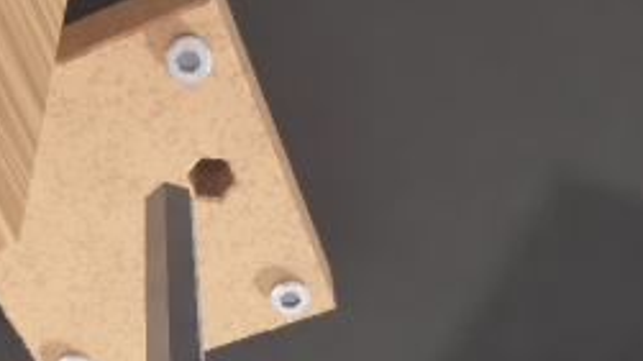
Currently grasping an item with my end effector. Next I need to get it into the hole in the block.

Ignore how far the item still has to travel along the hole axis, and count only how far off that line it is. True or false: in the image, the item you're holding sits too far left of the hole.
True
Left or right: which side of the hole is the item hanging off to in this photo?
left
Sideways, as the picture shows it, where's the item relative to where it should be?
Too far left
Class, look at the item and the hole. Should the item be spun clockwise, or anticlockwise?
anticlockwise
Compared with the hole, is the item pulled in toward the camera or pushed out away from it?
Pulled in
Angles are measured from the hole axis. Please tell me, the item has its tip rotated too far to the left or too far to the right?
Too far to the left.
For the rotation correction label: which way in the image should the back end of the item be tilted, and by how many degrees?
Left, 2°
